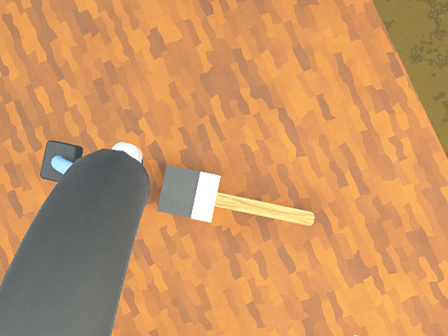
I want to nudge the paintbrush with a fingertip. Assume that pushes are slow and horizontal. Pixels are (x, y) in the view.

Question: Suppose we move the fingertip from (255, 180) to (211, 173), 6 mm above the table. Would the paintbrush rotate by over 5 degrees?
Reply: Yes.
